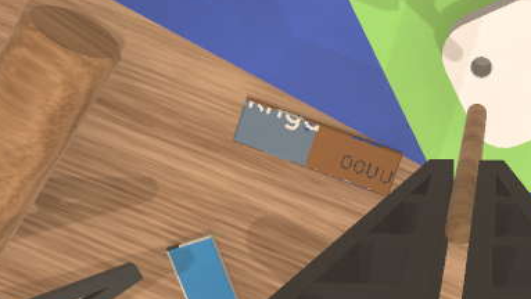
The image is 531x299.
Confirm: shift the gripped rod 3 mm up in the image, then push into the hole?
Yes. It's already straight, so go ahead.
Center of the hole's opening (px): [481, 67]
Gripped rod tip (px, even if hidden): [477, 112]
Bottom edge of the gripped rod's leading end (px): [477, 120]
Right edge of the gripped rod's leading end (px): [485, 113]
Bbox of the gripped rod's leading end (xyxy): [469, 105, 485, 120]
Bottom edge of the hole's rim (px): [481, 77]
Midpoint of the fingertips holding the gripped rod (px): [466, 182]

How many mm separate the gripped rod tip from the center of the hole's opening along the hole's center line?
Unclear from nearly end-on: roughly 13 to 39 mm. A look from the side would help.
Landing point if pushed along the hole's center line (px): [482, 78]
